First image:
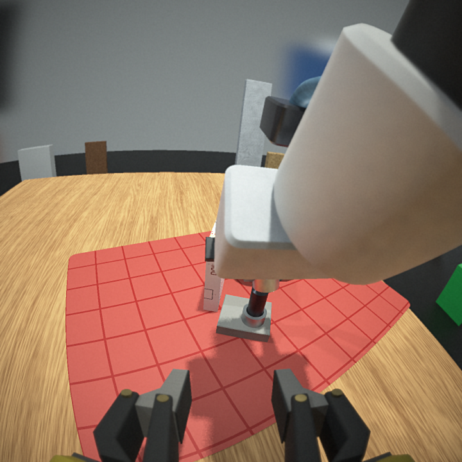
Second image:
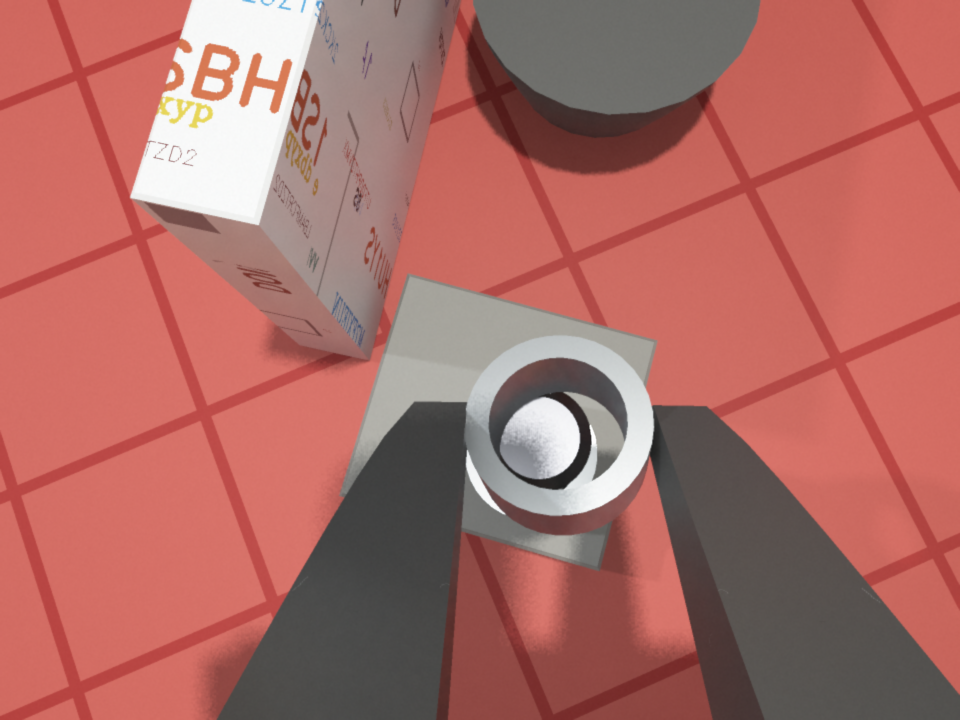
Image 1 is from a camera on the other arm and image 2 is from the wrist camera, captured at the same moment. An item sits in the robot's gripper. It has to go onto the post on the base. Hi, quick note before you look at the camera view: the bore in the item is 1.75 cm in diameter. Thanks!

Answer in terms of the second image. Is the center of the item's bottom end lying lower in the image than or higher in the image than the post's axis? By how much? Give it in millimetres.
lower, 2.3 mm

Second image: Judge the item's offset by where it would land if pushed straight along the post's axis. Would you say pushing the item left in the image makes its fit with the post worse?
No

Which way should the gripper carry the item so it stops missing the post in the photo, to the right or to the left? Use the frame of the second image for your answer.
It should carry it to the left.

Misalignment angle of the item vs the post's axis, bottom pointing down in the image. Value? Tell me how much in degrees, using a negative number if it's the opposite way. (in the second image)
12

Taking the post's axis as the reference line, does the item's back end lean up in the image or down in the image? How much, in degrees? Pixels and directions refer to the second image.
up, 12°

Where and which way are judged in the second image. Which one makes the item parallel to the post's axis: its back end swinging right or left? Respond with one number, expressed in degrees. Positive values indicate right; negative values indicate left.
6

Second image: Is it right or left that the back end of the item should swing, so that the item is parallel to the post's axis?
right
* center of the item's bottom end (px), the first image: [265, 285]
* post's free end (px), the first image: [260, 288]
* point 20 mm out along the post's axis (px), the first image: [265, 270]
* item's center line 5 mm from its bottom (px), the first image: [265, 280]
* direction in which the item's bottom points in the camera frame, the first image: [0.03, 0.95, 0.30]
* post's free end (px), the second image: [538, 437]
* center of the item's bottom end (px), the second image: [562, 450]
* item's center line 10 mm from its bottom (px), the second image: [558, 428]
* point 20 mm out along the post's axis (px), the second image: [545, 422]
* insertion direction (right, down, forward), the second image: [0.02, 0.18, 0.98]
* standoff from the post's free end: 5.0 mm
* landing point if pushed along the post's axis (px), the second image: [559, 453]
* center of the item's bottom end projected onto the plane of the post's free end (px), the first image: [264, 289]

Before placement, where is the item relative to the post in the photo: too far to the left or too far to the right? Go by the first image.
It's too far to the right.
